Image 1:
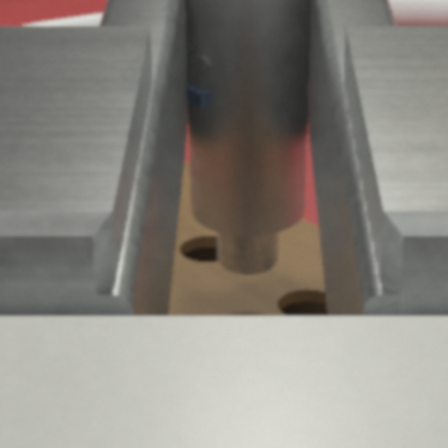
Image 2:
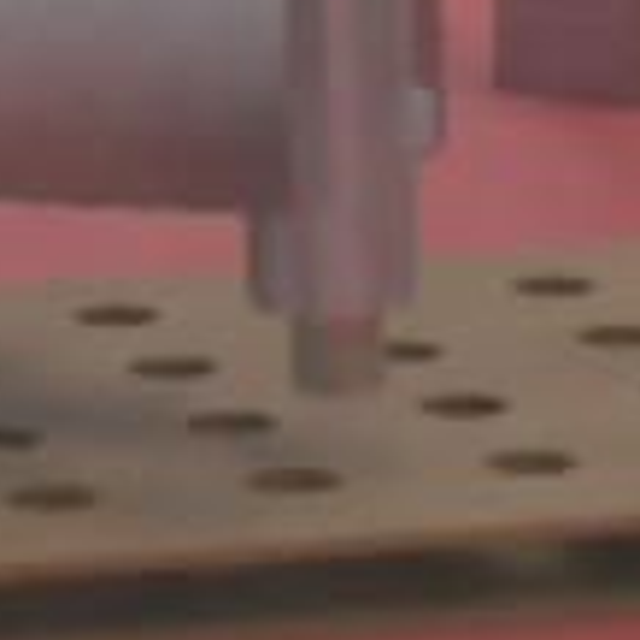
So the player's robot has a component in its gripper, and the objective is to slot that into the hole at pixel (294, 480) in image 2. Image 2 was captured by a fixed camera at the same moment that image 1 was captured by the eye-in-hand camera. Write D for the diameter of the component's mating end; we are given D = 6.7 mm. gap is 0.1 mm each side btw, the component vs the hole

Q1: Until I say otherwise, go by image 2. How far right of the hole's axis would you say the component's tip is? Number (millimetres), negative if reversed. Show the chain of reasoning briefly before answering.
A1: Tip at (338, 386), hole at (294, 480)
Gap along the axis ≈ 5.3 mm
Pushed straight in, it lands at (338, 459)
Its miss has a component of 44.9 px right
Scale that way ≈ 14.03 px/mm
Offset = 44.9 / 14.03 = 3.2 mm
Answer: 3.2

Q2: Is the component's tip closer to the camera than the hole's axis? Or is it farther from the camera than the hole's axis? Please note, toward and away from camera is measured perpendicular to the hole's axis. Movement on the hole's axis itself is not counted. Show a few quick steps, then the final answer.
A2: Image 2: tip at (338, 386), hole at (294, 480)
Image 1: tip at (248, 259), hole at (308, 304)
Let g be the gap along the axis, d the offset away from image 2's camera, and s the offset to the right in image 2
s ≈ 3.2 mm
In image 2 it looks 6.6 mm out along the axis: 0.97 g + 0.25 d = 6.6
In image 1 it looks -6.7 mm across the axis (right is positive): -0.88 d - 0.47 s = -6.7
Solving: g = 5.3 mm, d = 5.9 mm
Answer: Farther

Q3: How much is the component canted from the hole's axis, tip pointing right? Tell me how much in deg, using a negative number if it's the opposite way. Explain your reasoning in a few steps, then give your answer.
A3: Tip at (338, 386)
10 mm back along its center line: (332, 248)
If it were straight, that would be at (337, 248)
The difference has a component of 5.4 px left
At about 14.01 px/mm, that's 5.4 / 14.01 = 0.4 mm
Its tail end leans asin(0.4 / 10) = 2° that way, so its tip points right
Answer: 2
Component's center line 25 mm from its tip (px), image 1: (248, 45)
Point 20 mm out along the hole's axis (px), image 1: (311, 136)
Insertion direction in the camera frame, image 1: [0.00, 0.95, 0.33]
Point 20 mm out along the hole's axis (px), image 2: (292, 202)
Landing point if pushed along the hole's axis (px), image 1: (248, 303)

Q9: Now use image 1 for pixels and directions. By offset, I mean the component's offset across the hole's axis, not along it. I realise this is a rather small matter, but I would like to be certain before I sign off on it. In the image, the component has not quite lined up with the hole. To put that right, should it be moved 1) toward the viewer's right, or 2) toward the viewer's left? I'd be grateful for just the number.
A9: 1

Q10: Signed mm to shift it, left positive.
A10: -6.7 mm
